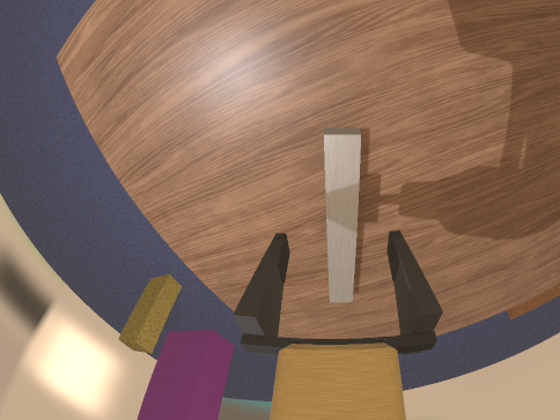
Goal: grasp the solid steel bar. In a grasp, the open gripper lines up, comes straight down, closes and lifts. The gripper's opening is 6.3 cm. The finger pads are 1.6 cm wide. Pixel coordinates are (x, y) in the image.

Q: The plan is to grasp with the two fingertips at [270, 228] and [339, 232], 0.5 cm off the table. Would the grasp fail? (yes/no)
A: yes
